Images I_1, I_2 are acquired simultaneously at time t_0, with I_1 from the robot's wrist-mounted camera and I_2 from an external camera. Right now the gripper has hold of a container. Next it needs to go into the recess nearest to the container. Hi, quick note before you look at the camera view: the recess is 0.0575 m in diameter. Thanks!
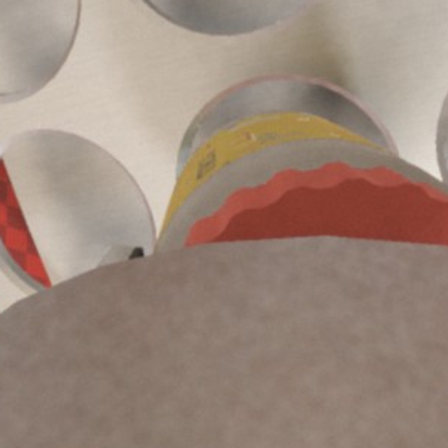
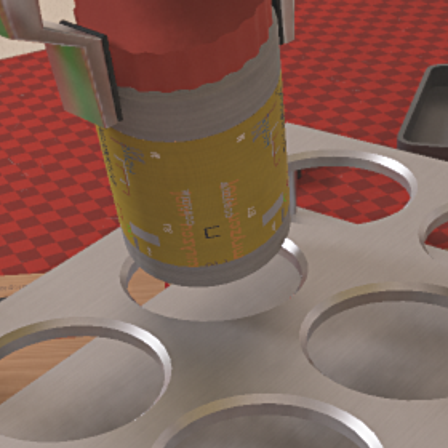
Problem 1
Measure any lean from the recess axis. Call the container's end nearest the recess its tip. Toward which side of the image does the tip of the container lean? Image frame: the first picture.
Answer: Left
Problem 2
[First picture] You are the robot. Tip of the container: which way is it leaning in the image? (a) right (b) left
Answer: b
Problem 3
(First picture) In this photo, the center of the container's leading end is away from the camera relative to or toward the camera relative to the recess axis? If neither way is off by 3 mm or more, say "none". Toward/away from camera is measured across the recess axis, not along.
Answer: none
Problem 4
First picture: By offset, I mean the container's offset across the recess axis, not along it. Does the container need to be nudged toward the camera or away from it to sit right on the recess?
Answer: Toward it
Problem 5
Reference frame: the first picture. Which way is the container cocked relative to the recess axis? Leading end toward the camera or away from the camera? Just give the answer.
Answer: Away
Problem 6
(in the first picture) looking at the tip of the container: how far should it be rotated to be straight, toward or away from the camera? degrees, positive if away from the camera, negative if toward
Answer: -16°
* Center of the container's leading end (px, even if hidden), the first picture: (279, 218)
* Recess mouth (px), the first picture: (287, 187)
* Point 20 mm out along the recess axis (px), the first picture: (275, 219)
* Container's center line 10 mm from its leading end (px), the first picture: (283, 228)
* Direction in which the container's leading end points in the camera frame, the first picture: [-0.15, -0.18, 0.97]
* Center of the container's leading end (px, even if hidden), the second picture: (207, 227)
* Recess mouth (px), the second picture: (213, 269)
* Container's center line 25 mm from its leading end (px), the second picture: (198, 170)
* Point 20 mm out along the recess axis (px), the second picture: (210, 214)
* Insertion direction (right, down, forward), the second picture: [0.08, 0.80, 0.59]
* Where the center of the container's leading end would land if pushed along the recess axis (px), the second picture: (209, 267)
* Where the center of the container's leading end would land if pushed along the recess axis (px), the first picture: (287, 195)
